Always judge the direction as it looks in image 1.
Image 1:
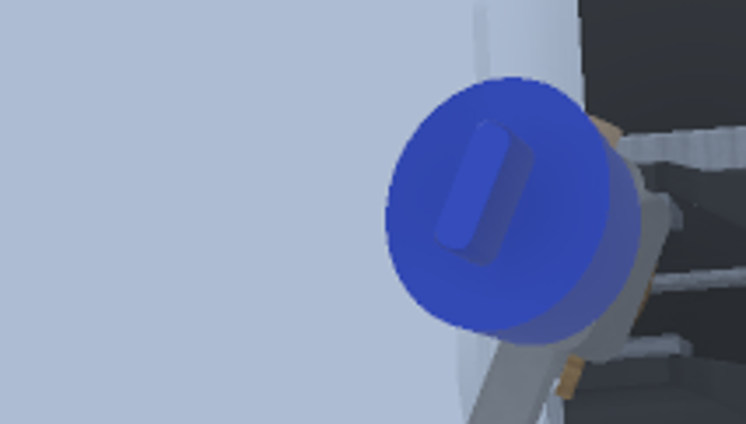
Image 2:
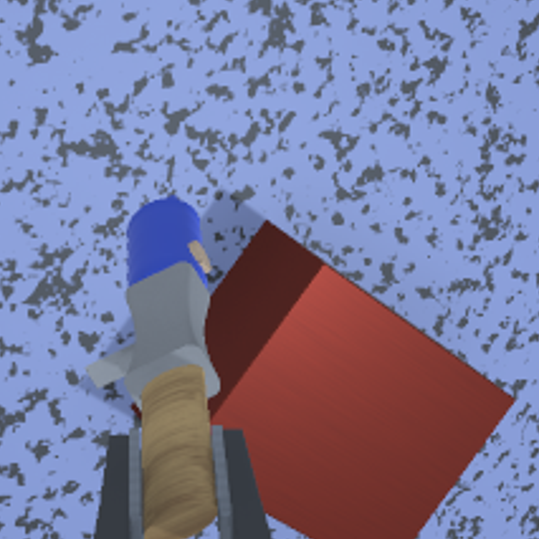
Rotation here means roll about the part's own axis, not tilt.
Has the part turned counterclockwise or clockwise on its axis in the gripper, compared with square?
Clockwise
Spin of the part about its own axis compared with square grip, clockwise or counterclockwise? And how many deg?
25° clockwise
